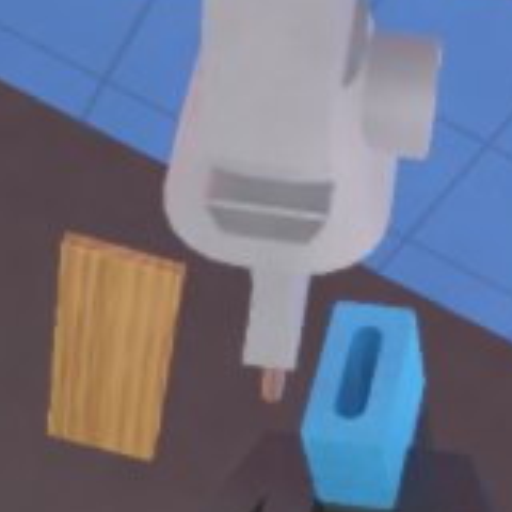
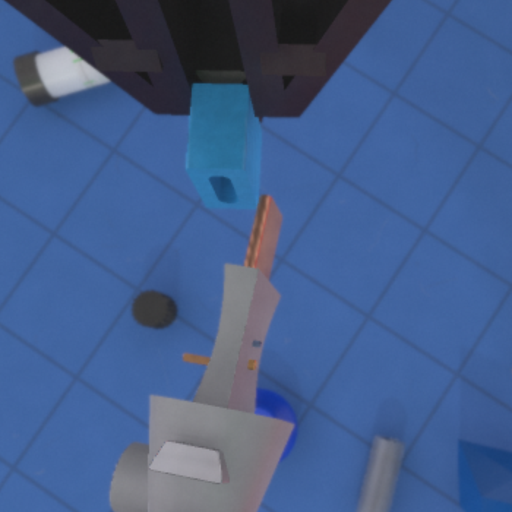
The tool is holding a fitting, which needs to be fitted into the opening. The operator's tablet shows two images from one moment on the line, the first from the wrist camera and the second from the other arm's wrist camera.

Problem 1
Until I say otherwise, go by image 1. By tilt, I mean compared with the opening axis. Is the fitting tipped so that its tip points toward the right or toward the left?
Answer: Its tip points toward the left.
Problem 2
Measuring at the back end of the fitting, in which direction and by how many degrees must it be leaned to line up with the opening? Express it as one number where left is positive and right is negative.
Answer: +9°
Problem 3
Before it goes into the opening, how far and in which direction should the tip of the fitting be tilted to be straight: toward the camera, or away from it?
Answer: 4° toward the camera
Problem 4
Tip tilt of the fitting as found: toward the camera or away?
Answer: As found, the tip is tilted 4° away from the camera.
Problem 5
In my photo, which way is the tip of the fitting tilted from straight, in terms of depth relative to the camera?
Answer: Away from the camera
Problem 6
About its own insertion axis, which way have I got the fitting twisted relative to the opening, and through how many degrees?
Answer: Counterclockwise, through 6 degrees.
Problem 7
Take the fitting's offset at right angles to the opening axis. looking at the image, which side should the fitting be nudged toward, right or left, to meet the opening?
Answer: right
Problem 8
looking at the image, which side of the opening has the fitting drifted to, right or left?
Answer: left
